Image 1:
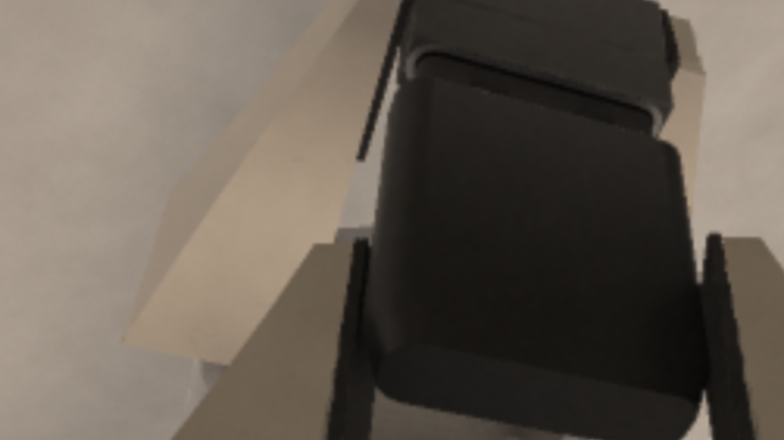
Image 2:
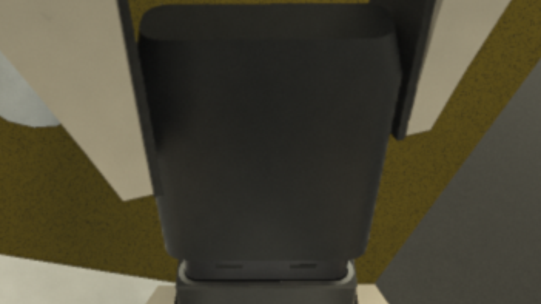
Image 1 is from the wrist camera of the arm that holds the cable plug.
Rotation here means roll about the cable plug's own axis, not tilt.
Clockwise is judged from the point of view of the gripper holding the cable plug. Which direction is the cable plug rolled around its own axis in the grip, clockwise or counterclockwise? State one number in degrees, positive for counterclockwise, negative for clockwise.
-20
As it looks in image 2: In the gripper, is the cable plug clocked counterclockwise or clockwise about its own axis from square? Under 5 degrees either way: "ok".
Clockwise
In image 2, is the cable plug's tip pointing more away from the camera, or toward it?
Away
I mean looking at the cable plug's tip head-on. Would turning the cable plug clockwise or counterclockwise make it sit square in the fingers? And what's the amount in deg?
20 degrees clockwise
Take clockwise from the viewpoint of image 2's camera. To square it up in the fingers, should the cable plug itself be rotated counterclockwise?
Yes
